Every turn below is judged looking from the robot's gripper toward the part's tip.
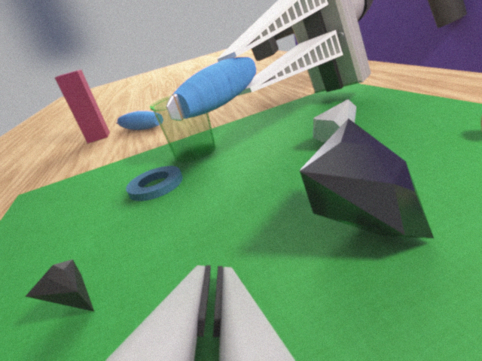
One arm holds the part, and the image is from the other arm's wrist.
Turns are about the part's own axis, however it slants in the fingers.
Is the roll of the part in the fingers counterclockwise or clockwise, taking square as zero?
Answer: Counterclockwise
